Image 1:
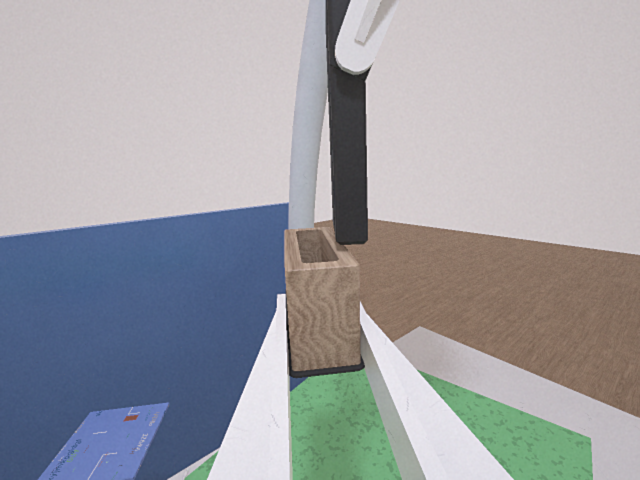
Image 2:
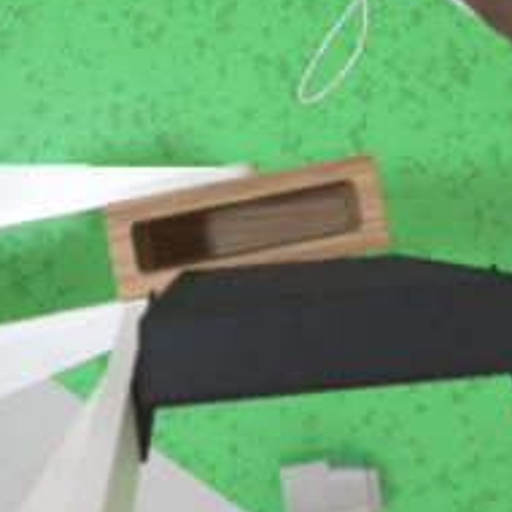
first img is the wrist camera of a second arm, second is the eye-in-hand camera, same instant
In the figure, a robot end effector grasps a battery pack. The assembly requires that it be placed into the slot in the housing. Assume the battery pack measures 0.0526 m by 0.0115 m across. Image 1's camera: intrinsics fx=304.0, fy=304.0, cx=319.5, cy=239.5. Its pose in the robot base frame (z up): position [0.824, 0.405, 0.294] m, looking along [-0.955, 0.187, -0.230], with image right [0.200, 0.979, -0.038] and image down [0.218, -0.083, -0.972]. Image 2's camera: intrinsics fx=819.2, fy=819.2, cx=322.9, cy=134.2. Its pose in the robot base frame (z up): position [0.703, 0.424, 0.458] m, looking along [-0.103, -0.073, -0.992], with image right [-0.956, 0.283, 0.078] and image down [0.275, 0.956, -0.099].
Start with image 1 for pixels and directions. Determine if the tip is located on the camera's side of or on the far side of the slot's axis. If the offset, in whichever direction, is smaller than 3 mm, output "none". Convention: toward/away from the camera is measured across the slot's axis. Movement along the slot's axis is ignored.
Far side
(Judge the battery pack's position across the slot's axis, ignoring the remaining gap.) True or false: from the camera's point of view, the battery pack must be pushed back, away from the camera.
False
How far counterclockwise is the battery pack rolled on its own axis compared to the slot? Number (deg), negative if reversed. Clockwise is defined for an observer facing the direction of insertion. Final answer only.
-8
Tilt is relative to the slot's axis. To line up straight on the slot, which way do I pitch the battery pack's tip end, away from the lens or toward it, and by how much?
Away from the lens, 3°
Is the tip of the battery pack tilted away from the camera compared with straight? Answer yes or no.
no
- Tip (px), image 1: [347, 233]
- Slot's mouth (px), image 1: [313, 242]
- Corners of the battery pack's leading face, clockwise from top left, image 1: [335, 225], [352, 225], [364, 244], [340, 245]
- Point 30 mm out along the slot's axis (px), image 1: [309, 167]
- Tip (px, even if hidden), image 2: [293, 286]
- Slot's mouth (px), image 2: [247, 226]
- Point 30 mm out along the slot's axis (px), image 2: [245, 227]
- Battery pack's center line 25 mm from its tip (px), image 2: [304, 295]
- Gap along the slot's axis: 1.3 mm
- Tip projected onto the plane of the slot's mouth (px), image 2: [293, 286]
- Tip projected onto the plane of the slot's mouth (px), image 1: [347, 236]
